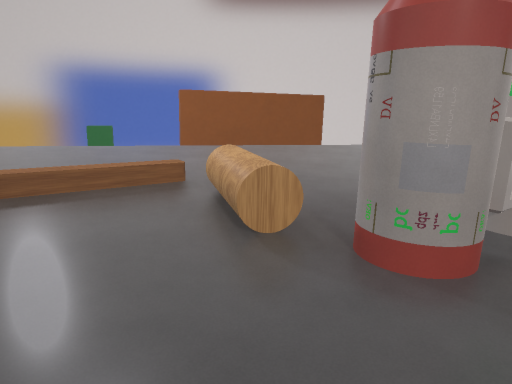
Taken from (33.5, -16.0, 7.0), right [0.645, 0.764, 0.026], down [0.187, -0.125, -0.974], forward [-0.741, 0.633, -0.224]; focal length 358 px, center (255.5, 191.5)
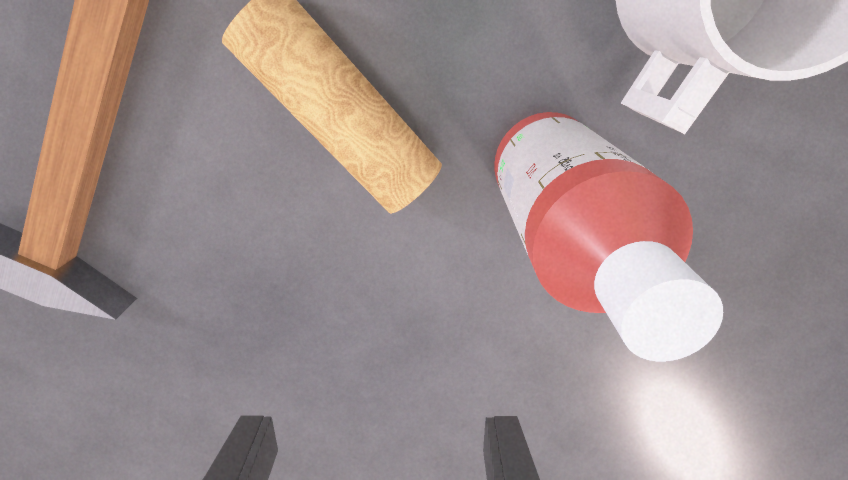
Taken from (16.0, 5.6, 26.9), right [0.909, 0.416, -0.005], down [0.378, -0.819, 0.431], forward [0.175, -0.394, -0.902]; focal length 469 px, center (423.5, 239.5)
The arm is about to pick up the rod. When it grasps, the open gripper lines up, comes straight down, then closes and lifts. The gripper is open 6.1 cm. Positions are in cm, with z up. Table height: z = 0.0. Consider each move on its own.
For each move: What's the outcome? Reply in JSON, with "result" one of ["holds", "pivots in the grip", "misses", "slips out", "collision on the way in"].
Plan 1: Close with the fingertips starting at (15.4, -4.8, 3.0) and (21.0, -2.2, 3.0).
{"result": "slips out"}
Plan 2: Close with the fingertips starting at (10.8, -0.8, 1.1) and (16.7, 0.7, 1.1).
{"result": "collision on the way in"}
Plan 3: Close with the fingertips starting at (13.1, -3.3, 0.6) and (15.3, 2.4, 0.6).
{"result": "holds"}
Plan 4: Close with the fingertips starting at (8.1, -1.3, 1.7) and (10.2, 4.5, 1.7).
{"result": "holds"}
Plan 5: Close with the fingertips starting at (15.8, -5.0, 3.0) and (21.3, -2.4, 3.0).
{"result": "slips out"}
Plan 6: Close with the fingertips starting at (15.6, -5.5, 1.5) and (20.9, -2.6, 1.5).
{"result": "slips out"}
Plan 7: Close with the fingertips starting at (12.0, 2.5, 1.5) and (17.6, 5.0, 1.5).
{"result": "collision on the way in"}
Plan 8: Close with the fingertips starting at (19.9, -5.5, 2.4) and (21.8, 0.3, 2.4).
{"result": "collision on the way in"}
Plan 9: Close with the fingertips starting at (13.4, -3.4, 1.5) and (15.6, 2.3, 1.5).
{"result": "holds"}
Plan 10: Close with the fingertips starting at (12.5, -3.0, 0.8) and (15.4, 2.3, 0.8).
{"result": "holds"}
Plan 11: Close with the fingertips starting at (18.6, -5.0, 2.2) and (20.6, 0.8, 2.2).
{"result": "holds"}
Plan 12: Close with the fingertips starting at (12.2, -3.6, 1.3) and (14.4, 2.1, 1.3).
{"result": "holds"}
